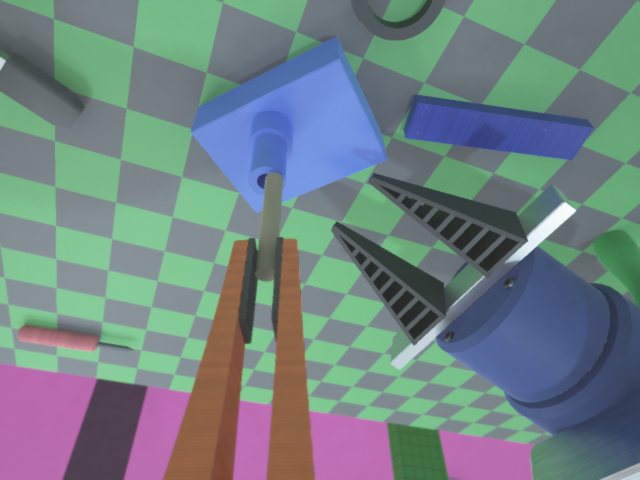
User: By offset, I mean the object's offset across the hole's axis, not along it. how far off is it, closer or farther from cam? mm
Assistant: closer, 2.4 mm

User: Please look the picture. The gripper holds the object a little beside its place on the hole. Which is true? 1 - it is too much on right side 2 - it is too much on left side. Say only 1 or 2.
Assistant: 1

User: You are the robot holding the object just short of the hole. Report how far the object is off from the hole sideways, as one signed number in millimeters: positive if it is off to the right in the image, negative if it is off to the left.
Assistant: +2.5 mm
